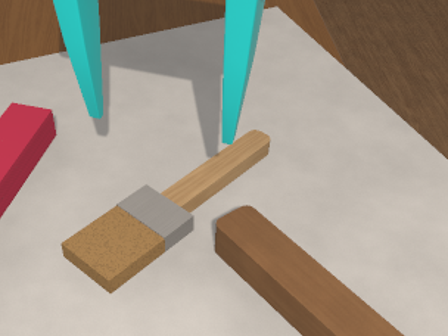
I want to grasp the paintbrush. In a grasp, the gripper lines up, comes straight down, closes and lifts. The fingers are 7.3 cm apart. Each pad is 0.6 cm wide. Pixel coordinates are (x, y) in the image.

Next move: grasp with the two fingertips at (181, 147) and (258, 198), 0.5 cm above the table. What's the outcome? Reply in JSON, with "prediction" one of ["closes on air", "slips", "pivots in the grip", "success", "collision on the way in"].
{"prediction": "success"}
